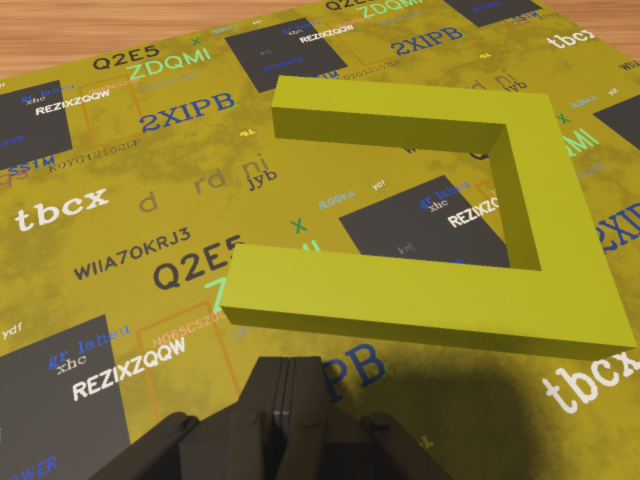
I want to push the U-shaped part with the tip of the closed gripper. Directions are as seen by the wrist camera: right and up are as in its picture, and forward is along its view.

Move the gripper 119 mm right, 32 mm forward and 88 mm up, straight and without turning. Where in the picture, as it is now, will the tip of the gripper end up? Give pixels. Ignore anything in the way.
(594, 137)

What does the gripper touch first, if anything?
The U-shaped part
